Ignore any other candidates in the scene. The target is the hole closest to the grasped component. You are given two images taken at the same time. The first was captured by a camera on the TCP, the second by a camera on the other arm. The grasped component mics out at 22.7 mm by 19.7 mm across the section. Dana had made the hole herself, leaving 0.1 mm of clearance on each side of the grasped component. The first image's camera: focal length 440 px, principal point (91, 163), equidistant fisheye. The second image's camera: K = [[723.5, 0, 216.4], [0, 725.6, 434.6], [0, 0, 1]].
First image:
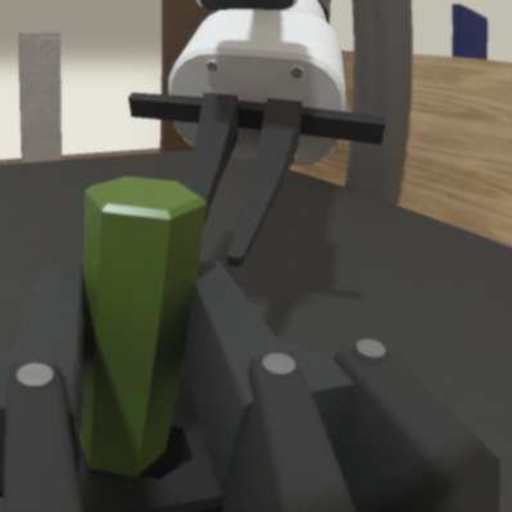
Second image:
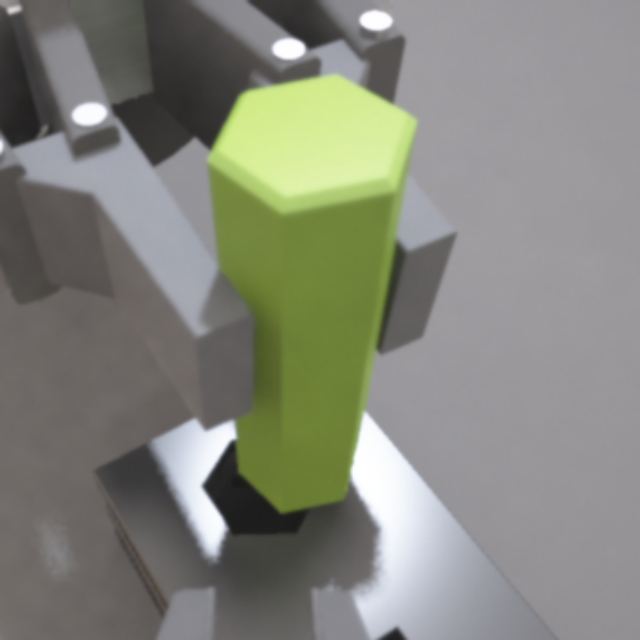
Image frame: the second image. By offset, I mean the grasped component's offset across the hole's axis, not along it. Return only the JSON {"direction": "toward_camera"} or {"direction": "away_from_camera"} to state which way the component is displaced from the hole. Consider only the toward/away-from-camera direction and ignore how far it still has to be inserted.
{"direction": "away_from_camera"}
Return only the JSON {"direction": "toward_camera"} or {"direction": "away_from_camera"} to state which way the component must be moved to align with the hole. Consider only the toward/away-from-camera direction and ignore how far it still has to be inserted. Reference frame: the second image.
{"direction": "toward_camera"}
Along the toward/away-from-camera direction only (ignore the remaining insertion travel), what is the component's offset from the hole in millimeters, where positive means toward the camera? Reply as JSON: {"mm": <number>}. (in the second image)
{"mm": -4.7}
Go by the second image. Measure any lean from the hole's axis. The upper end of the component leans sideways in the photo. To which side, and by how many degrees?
Left, 2°
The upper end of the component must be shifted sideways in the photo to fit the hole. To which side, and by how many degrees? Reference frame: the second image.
Right, 2°
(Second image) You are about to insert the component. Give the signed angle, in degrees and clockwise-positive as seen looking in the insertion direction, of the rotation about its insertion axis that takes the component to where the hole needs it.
+10°
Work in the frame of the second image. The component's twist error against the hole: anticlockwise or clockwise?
The twist error is anticlockwise.
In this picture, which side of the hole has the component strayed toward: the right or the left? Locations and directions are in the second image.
It has strayed toward the right.
